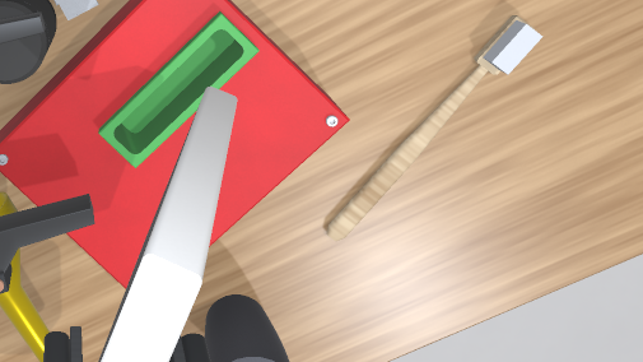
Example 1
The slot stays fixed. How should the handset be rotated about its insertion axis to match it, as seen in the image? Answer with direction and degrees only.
clockwise 24 degrees

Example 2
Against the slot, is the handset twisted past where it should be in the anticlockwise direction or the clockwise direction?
anticlockwise

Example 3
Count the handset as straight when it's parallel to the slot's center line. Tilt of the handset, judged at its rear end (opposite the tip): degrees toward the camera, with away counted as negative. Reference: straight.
4°

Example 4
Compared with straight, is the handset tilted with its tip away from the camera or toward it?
It's tilted with its tip away from the camera.

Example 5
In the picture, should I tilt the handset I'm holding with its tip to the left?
Yes

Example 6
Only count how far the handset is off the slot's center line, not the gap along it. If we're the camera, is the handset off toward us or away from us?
away from us
